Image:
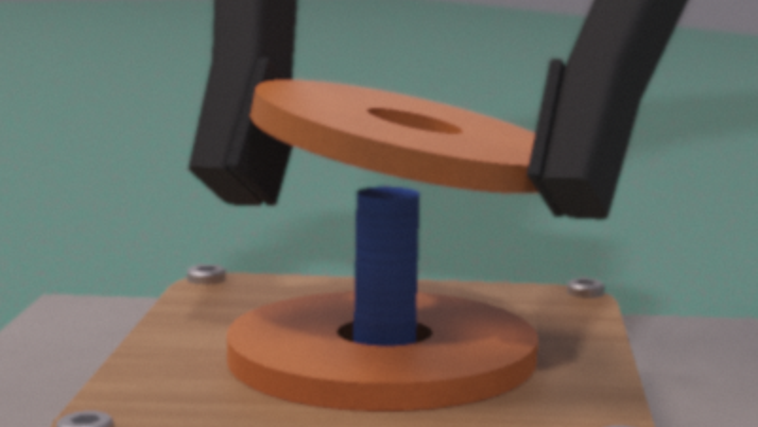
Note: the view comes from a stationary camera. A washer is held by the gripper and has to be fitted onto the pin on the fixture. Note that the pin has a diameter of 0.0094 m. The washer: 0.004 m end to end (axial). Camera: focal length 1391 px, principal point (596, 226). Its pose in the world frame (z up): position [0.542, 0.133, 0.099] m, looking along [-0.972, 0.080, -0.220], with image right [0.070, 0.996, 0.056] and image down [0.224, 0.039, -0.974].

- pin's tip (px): (388, 192)
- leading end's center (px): (408, 148)
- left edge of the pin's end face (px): (356, 191)
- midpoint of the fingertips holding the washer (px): (393, 192)
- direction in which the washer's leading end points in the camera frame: [-0.24, 0.95, 0.20]
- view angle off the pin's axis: 78 degrees
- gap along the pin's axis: 0.007 m
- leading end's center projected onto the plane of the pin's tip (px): (407, 191)
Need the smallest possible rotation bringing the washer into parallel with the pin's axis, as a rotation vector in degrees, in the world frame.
[10, 0, 0]
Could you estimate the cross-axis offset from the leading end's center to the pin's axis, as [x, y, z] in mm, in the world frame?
[1.2, -2.8, 0.0]
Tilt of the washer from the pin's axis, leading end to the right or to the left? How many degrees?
left, 10 degrees
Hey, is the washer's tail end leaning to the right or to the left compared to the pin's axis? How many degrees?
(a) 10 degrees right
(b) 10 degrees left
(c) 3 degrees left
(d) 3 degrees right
a
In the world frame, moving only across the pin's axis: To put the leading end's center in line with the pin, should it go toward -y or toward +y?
-y
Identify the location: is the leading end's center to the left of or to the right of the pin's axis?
right
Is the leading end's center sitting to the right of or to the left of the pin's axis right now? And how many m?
right, 0.003 m
